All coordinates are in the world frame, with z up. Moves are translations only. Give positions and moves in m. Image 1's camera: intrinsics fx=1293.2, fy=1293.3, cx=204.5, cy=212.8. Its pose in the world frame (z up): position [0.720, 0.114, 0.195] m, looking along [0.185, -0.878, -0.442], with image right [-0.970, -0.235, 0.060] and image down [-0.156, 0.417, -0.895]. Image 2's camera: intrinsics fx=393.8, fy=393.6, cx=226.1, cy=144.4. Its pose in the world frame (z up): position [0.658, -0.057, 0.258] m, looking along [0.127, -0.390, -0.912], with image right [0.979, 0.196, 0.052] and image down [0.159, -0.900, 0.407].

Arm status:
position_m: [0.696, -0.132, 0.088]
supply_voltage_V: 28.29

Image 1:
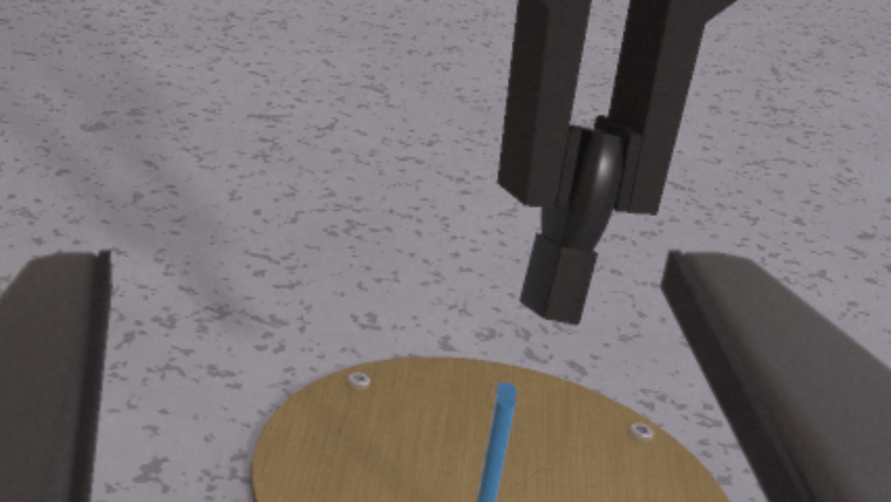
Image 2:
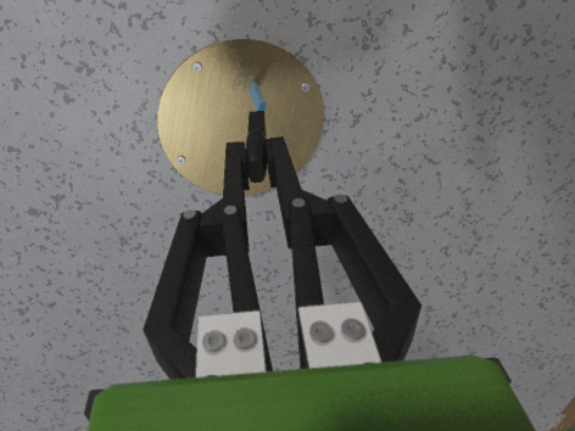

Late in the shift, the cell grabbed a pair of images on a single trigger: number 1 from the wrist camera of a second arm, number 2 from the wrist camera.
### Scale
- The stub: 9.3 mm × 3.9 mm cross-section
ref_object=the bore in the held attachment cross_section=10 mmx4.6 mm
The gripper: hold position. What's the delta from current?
[0.000, 0.000, 0.000]
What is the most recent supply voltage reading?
28.29 V
